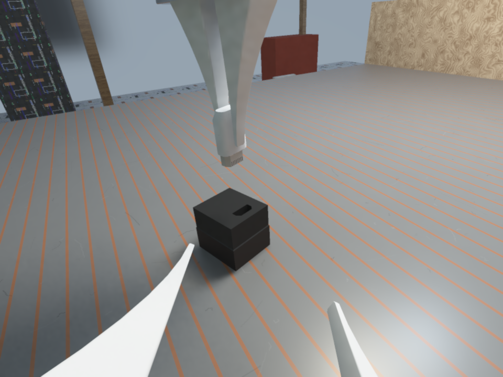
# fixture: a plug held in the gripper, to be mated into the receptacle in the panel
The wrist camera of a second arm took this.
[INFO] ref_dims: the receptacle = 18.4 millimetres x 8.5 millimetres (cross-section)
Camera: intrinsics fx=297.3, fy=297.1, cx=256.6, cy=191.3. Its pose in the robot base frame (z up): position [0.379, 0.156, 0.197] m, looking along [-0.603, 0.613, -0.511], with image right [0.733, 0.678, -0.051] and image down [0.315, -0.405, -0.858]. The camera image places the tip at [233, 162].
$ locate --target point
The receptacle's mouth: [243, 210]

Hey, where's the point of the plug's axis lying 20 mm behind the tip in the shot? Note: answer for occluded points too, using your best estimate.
[230, 138]
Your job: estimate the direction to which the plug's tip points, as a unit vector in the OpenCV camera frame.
[0.07, 0.83, 0.55]
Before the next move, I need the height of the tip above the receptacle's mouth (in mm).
47.4
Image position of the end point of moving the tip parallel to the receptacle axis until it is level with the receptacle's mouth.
[239, 213]
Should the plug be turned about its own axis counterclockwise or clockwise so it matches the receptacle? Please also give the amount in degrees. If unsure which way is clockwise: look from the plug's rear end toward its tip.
0°
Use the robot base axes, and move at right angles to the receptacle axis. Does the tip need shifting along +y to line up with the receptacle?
Yes
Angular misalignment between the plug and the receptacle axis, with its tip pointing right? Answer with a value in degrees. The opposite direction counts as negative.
+2
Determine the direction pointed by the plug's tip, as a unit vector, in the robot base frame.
[-0.01, 0.05, -1.00]
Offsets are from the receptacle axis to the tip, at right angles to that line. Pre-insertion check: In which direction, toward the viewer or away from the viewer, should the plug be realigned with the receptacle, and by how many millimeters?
Away from the viewer, 3.4 mm
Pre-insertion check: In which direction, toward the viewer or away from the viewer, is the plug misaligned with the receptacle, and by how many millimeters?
Toward the viewer, 3.4 mm
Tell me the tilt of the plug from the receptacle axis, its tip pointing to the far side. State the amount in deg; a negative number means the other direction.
+2
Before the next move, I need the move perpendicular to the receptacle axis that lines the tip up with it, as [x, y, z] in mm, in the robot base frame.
[-0.1, 5.0, 0.0]
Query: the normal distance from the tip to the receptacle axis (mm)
5.0
